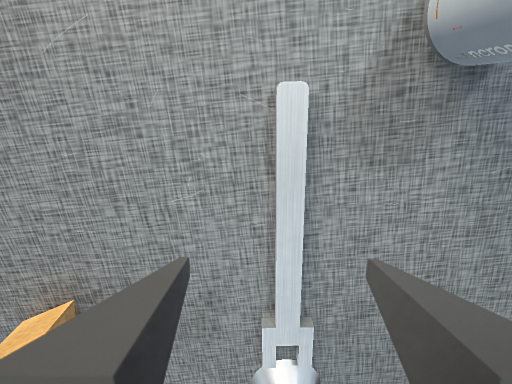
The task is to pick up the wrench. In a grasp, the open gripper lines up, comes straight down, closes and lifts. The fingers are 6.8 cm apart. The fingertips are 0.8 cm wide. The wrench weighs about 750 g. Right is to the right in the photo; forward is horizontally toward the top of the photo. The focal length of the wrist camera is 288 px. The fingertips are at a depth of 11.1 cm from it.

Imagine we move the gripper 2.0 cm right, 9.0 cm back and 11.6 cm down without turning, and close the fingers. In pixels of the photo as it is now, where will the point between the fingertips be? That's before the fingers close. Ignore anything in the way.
(288, 277)

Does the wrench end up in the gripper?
No.
